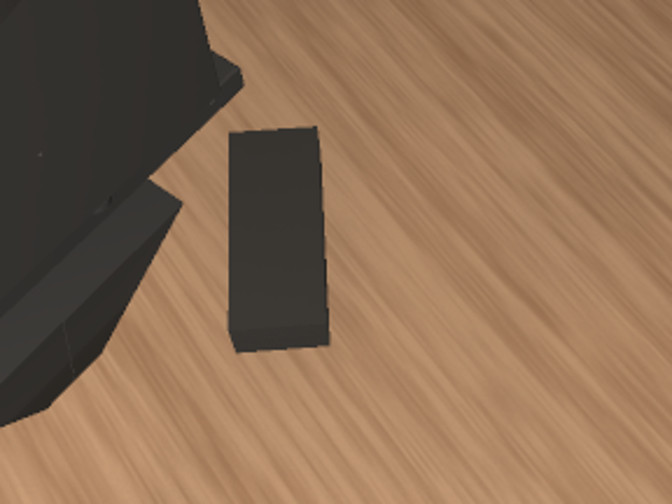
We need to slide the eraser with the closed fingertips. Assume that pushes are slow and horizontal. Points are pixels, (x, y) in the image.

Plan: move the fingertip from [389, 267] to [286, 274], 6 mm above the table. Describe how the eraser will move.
It slides, and turns clockwise by about 30° (seen from above).

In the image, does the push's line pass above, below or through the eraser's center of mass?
Below it

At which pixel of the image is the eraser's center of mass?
[278, 235]

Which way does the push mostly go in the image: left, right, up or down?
left
